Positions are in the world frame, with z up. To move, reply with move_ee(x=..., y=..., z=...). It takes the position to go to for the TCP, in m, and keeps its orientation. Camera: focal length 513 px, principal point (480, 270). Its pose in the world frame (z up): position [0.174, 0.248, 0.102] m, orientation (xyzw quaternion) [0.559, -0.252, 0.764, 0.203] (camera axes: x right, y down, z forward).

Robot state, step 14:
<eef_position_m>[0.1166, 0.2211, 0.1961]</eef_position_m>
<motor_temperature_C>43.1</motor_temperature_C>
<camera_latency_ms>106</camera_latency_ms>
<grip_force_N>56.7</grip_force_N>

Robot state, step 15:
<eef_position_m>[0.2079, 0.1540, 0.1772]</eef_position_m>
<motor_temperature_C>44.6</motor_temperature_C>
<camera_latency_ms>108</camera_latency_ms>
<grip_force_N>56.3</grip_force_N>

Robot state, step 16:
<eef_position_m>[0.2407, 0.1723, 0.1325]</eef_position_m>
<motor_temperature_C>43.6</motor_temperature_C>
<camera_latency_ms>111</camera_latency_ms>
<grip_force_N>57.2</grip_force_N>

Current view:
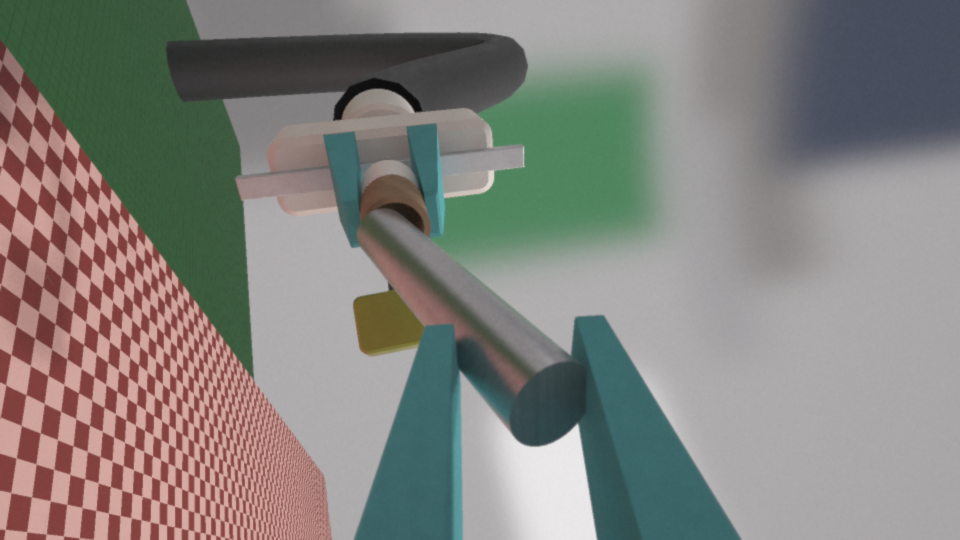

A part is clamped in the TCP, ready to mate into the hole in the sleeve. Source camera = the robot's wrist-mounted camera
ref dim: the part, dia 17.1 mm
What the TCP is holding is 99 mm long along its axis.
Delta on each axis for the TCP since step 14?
[0.1241, -0.0488, -0.0636]
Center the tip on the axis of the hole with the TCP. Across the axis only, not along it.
move_ee(x=0.2403, y=0.1724, z=0.1369)
